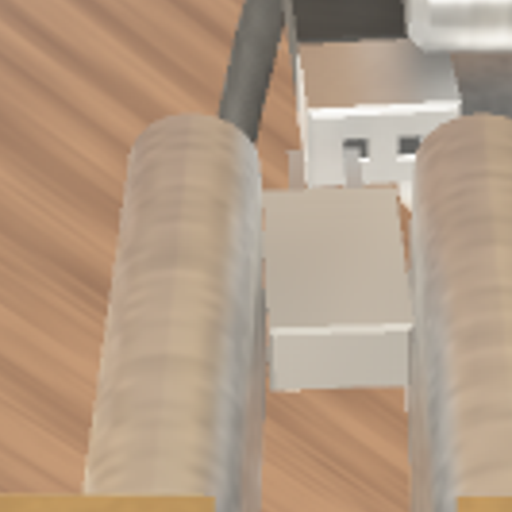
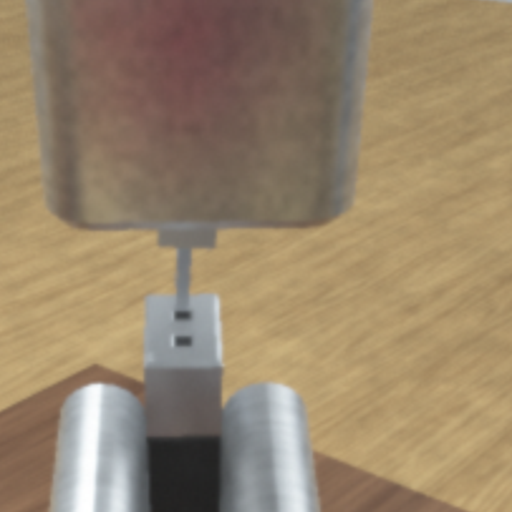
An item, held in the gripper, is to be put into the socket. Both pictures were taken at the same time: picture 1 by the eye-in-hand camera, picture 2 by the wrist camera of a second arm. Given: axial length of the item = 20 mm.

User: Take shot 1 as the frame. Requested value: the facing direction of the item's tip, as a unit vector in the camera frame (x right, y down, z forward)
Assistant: [-0.05, -0.64, 0.76]

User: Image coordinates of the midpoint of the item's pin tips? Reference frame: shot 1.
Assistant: (323, 155)

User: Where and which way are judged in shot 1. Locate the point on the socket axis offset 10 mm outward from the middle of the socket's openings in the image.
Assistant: (402, 249)

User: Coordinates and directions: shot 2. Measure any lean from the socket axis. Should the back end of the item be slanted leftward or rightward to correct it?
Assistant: It should be slanted leftward.

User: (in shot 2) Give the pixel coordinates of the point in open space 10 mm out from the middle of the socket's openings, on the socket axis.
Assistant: (181, 218)

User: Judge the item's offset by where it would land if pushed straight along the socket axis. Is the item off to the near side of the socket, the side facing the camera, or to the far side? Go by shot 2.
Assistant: far

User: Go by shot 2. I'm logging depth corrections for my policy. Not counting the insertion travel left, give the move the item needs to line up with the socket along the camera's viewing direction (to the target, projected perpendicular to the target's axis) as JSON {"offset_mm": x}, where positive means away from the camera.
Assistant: {"offset_mm": -4}

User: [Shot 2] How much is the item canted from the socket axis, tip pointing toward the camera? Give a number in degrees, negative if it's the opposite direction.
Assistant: 2

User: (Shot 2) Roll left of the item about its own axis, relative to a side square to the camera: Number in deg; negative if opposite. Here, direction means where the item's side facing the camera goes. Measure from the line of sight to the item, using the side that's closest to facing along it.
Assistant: -3

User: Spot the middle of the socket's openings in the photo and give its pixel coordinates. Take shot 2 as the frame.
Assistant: (182, 326)

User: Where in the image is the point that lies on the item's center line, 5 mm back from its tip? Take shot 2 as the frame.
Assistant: (184, 242)

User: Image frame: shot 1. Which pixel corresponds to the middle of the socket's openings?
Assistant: (383, 149)

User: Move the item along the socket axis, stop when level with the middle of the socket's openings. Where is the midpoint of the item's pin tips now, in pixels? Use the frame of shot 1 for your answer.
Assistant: (323, 152)

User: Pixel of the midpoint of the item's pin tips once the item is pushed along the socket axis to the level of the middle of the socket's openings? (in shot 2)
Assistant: (181, 298)

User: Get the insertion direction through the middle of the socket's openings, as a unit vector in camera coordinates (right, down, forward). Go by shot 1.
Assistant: [-0.09, -0.69, 0.72]

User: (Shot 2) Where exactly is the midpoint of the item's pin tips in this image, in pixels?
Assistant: (181, 295)
